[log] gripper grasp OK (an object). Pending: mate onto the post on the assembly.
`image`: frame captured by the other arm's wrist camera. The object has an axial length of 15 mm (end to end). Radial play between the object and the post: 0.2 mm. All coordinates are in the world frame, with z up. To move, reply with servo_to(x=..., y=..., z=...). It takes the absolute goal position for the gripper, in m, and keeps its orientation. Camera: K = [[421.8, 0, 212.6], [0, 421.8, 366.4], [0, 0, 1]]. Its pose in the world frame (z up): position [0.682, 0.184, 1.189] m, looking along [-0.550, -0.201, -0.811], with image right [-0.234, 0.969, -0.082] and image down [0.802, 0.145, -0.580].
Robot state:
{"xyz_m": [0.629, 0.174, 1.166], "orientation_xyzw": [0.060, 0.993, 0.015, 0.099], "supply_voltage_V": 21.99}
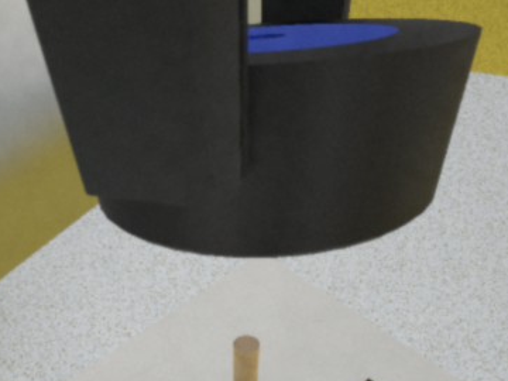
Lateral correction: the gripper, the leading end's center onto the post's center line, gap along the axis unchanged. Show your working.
Now at [0.629, 0.174, 1.166]
Move by [0.000, -0.001, 0.000]
x: 0.629 + 0.000 = 0.629
y: 0.174 - 0.001 = 0.173
z: 1.166 + 0.000 = 1.166
Answer: servo_to(x=0.629, y=0.173, z=1.166)
